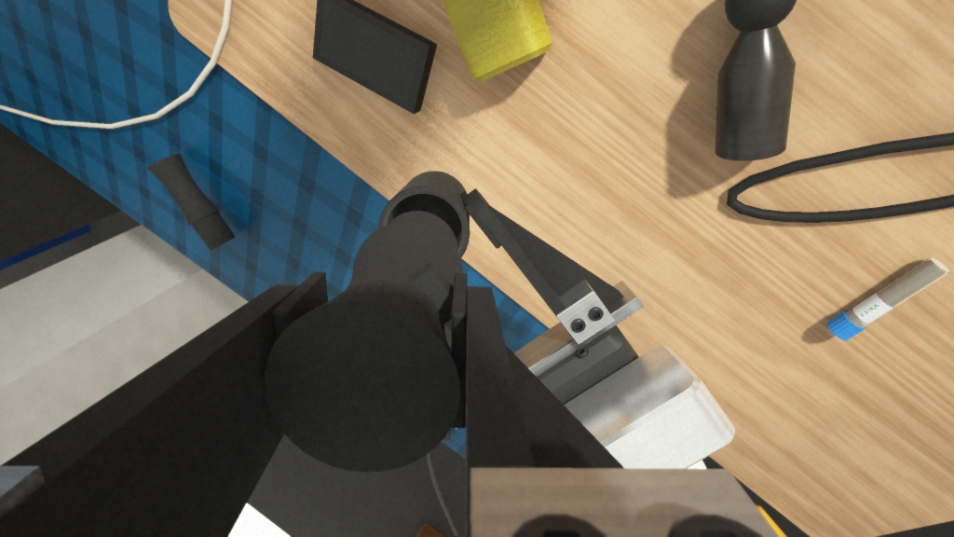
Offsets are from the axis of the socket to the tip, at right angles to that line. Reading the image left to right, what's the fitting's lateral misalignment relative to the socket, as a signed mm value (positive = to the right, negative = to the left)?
+1 mm

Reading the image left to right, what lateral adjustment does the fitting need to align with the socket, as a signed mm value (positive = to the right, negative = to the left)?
-1 mm

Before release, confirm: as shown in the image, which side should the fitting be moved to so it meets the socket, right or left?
Left
